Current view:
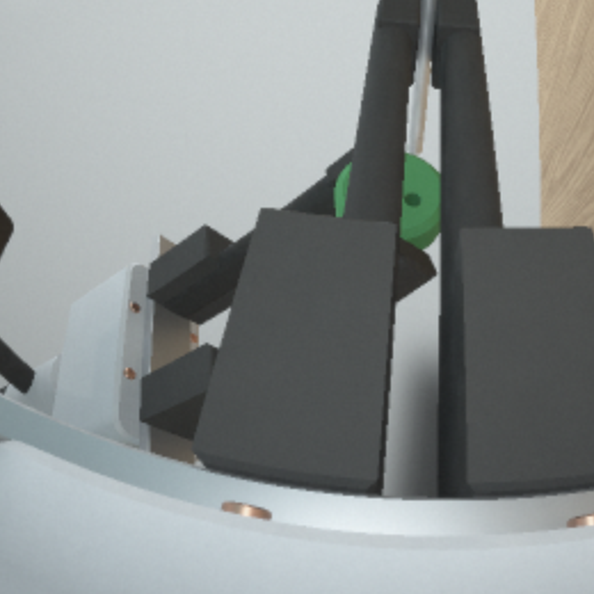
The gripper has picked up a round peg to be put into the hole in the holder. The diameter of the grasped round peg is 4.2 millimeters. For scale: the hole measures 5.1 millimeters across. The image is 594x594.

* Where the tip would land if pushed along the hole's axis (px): (409, 190)
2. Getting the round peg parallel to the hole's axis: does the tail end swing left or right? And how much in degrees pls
2 degrees right
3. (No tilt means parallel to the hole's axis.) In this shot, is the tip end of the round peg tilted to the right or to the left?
It's tilted to the right.
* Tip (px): (415, 151)
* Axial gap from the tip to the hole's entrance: 21.3 mm
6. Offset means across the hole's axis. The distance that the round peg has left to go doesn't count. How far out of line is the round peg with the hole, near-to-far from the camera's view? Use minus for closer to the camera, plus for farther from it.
+3.4 mm
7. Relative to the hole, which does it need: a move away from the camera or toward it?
toward
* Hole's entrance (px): (413, 199)
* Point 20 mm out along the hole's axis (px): (418, 163)
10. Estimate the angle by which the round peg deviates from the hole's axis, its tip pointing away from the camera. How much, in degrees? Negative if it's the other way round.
-14
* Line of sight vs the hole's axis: 33 degrees
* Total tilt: 14 degrees
